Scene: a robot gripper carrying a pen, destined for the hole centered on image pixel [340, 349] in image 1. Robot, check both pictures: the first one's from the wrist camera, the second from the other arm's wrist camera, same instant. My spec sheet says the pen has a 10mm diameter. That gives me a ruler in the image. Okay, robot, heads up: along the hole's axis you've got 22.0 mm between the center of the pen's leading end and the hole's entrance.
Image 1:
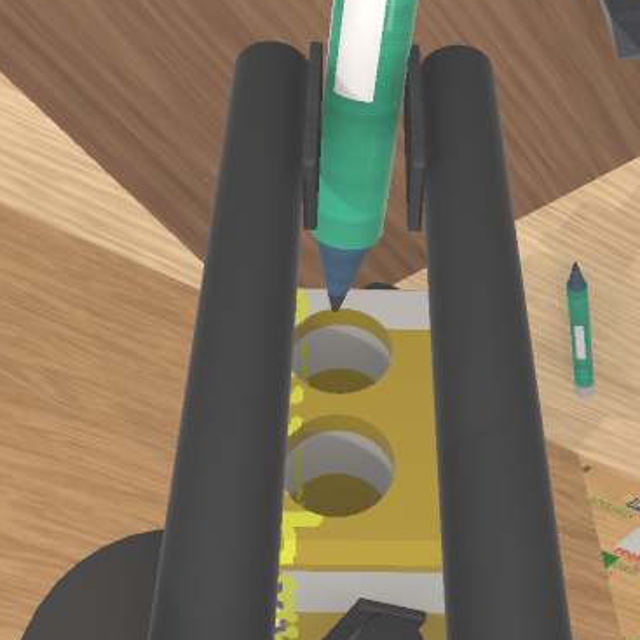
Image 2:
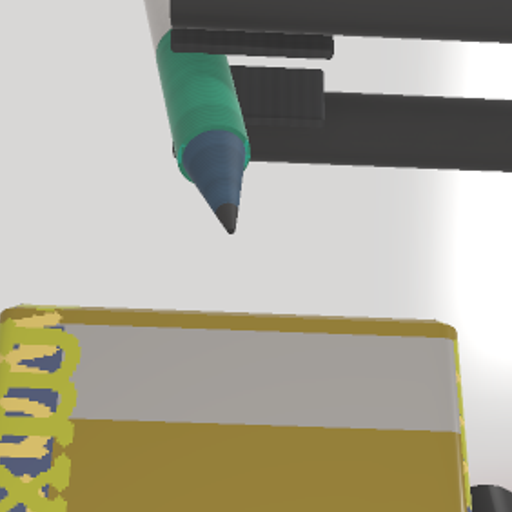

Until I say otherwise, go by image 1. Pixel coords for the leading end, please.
(334, 309)

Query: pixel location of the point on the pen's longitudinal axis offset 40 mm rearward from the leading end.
(367, 58)

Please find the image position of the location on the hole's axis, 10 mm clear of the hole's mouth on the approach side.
(340, 309)

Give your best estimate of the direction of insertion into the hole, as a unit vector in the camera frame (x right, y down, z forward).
[-0.03, 0.76, 0.65]

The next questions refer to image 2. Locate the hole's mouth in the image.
(142, 373)

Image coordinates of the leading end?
(231, 231)

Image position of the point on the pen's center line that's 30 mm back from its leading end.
(197, 83)

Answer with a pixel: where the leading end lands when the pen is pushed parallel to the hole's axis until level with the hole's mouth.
(228, 373)

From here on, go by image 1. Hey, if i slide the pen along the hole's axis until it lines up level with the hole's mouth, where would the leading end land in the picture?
(334, 403)

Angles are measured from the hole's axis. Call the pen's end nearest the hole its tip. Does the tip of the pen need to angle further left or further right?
Further right

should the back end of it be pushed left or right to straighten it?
left

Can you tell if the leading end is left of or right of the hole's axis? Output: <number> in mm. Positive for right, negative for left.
-1

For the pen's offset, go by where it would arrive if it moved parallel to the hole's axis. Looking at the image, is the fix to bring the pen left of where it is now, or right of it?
The fix is to bring it right.

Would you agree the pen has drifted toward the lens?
Yes

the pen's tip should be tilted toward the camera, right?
no

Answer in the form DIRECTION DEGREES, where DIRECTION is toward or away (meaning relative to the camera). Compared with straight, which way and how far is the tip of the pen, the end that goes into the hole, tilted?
toward 10

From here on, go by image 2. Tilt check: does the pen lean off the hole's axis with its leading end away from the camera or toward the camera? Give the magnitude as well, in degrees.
toward, 6°

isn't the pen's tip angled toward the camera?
yes
